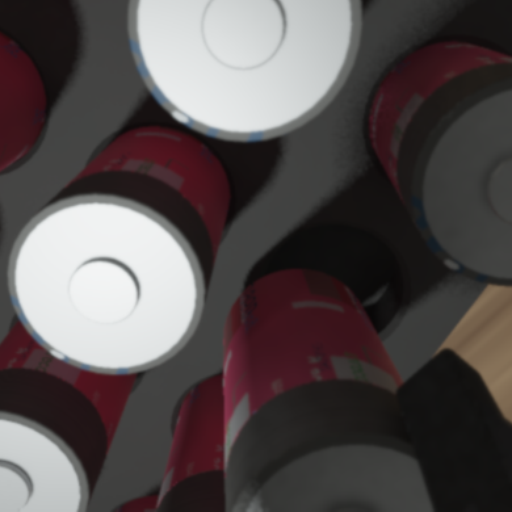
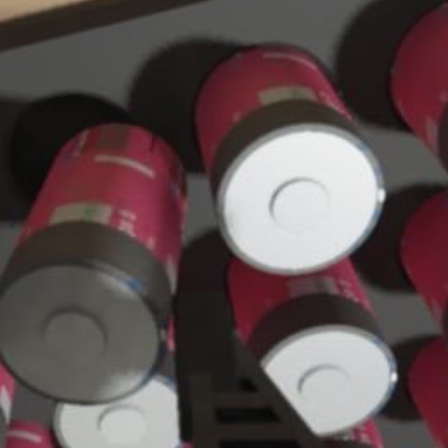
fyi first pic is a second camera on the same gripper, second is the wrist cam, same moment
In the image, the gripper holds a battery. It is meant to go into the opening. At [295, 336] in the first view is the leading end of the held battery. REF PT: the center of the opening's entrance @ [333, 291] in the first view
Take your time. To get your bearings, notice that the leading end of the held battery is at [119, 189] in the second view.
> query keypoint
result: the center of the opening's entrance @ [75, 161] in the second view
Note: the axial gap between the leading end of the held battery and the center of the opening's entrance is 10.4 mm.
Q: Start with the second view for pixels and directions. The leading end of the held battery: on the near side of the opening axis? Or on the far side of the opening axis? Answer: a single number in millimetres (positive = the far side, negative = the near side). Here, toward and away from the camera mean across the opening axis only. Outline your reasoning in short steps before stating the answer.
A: The second view: tip at [119, 189], opening at [75, 161]
The first view: tip at [295, 336], opening at [333, 291]
Let g be the gap along the axis, d the offset away from the second view's camera, and s the offset to the right in the second view
s ≈ 10.8 mm
In the second view it looks 5.4 mm out along the axis: 0.41 g + 0.91 d - 0.06 s = 5.4
In the first view it looks 8.8 mm out along the axis: 0.47 g - 0.73 d + 0.49 s = 8.8
Solving: g = 10.5 mm, d = 1.9 mm
Final answer: 1.9

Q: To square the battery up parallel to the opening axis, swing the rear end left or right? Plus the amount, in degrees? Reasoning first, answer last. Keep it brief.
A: Tip at [119, 189]
50 mm back along its center line: [85, 303]
If it were straight, that would be at [121, 306]
The difference has a component of 36.2 px left
At about 5.27 px/mm, that's 36.2 / 5.27 = 6.9 mm
Its rear end leans asin(6.9 / 50) = 8° that way, so its tip points right
Final answer: Right, 8°
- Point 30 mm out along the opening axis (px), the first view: [345, 364]
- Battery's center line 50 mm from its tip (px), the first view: [335, 486]
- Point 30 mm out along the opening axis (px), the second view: [70, 219]
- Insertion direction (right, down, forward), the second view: [-0.03, -0.57, 0.82]
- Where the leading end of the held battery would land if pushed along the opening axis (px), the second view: [119, 170]
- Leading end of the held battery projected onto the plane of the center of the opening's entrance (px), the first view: [294, 313]

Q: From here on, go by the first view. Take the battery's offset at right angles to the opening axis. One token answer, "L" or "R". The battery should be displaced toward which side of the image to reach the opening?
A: R

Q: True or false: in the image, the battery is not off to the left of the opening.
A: False
